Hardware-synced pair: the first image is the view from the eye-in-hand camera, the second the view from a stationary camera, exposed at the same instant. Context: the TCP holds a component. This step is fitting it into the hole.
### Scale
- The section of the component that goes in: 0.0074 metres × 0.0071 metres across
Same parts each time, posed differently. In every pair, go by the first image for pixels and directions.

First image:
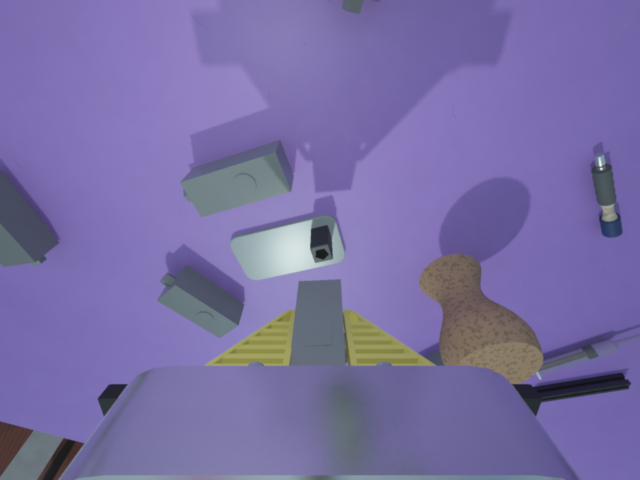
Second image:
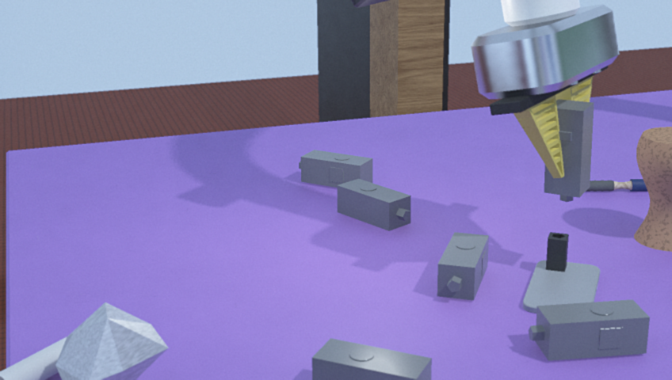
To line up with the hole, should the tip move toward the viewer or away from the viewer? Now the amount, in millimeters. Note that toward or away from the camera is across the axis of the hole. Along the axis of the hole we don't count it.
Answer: 3.5 mm toward

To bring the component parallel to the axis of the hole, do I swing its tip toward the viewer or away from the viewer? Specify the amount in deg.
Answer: 1° toward

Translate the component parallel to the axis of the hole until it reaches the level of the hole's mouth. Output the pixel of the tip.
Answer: (321, 259)

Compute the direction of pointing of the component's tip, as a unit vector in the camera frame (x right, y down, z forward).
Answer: [0.02, -0.56, 0.83]

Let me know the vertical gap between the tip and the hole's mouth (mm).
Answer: 22.6

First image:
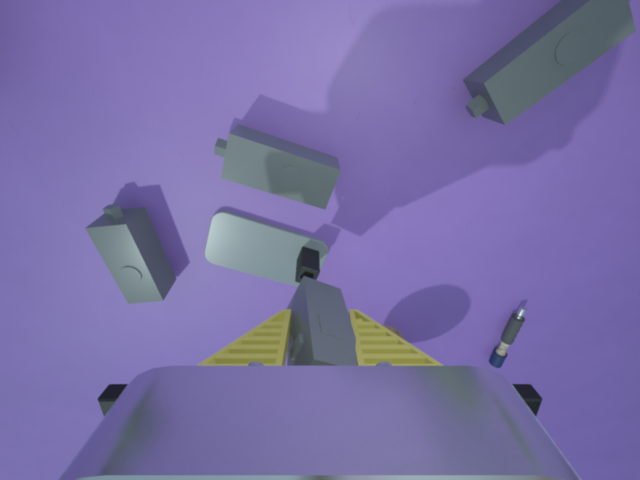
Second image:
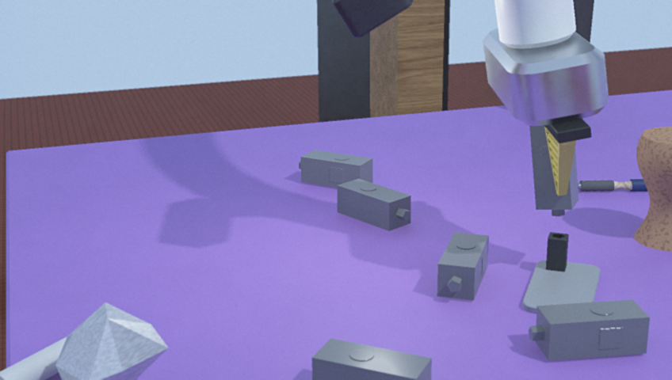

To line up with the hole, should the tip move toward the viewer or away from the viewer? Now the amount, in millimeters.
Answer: 0.2 mm away

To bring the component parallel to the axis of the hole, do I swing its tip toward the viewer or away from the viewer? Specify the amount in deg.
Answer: 6° toward

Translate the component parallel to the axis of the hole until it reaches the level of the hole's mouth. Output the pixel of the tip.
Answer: (312, 276)

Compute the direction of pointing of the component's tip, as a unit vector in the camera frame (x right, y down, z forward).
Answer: [-0.11, -0.42, 0.90]

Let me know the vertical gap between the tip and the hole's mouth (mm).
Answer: 11.8
